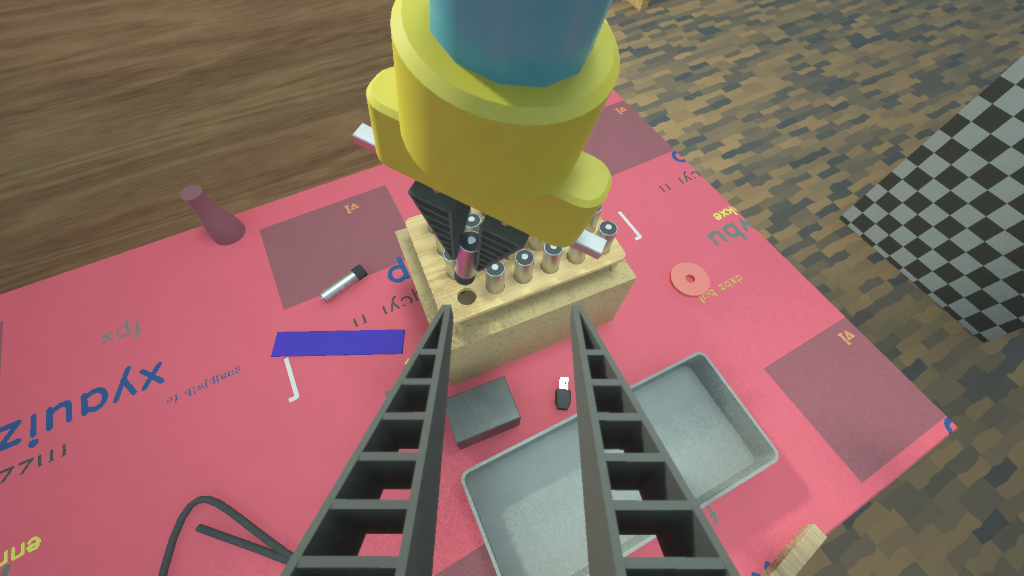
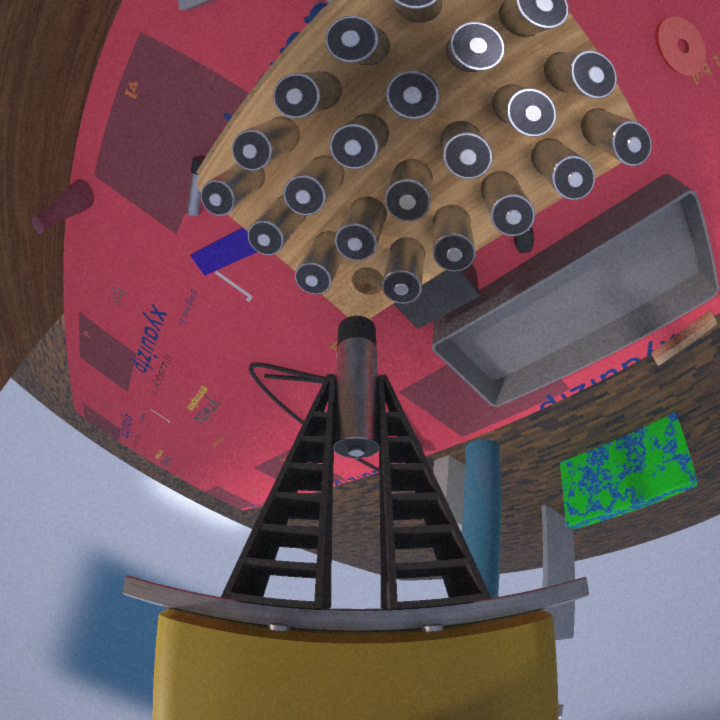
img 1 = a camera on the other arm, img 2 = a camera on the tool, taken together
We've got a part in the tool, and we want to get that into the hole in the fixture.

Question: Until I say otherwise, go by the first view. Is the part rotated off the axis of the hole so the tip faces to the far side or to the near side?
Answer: far side
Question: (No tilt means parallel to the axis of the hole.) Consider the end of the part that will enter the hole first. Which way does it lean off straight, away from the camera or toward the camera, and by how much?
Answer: Away from the camera, 8.4°
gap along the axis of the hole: 31.6 mm
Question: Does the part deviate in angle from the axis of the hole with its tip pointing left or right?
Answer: left
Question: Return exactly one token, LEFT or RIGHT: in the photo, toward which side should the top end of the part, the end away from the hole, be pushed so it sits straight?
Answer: LEFT
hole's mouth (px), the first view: (466, 296)
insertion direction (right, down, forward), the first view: [-0.03, 0.49, 0.87]
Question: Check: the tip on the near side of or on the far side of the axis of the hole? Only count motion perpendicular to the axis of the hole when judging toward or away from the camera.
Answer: near side
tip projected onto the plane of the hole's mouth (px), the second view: (370, 282)
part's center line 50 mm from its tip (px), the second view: (356, 449)
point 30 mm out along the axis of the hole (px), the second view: (354, 324)
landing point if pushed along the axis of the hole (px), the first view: (467, 297)
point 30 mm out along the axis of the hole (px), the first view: (463, 275)
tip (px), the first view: (464, 275)
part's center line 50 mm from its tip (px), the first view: (471, 241)
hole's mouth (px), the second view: (368, 281)
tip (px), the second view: (356, 328)
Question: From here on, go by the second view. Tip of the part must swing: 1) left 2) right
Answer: 2
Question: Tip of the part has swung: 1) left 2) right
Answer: 1
